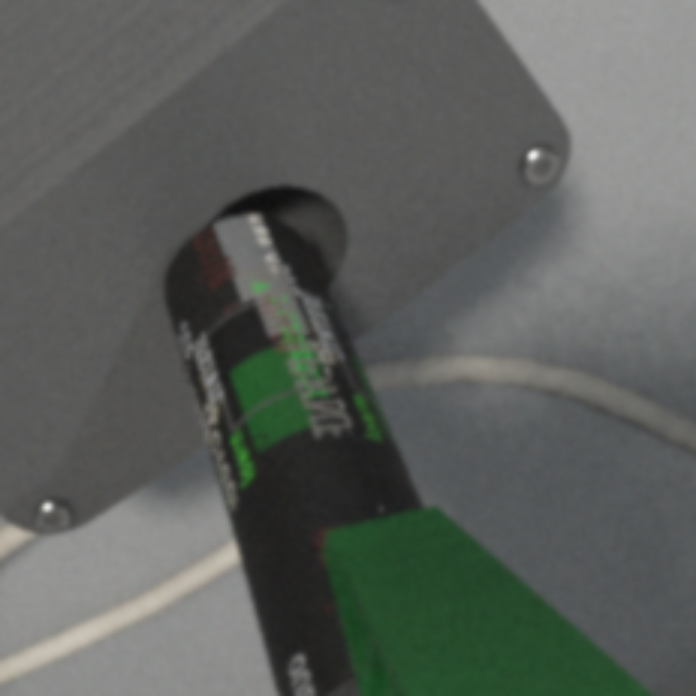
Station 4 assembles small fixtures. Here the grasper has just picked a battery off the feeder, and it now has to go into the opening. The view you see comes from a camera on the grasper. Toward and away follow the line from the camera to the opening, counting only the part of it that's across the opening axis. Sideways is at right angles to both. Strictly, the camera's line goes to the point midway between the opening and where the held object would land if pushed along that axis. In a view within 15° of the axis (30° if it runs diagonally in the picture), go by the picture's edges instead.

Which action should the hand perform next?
Shift the battery 4.7 mm to the right. Then slide it straight in.

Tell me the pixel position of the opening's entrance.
[270, 255]

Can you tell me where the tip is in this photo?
[237, 277]

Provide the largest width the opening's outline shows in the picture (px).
162

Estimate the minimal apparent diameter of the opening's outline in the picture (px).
125

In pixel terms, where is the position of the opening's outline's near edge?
[246, 194]

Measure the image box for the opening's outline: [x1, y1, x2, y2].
[192, 186, 347, 319]

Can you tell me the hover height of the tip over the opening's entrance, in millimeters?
1.7

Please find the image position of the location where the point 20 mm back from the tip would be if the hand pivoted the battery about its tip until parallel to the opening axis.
[278, 386]

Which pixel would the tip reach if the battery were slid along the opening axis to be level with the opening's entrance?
[234, 269]

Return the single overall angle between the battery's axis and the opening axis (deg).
0
